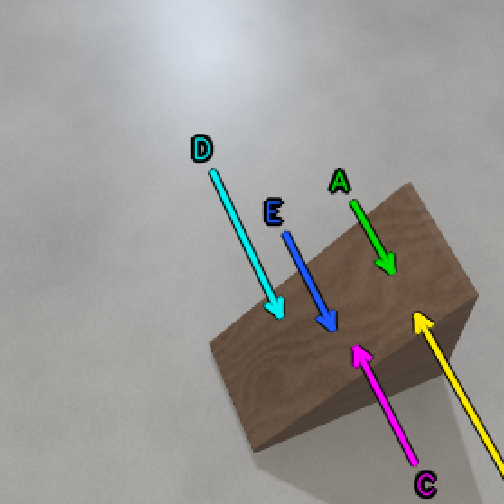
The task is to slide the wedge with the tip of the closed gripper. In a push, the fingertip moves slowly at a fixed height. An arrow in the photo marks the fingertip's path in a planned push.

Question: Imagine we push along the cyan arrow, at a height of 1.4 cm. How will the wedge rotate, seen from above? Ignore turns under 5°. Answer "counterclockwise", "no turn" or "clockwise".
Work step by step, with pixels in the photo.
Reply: The push goes from (212, 171) to (280, 315).
In the photo, it goes mostly down.
The center of mass is at (356, 325).
The push's line passes left of the center of mass.
Pushing down, left of the center of mass, turns it counterclockwise.
Answer: counterclockwise
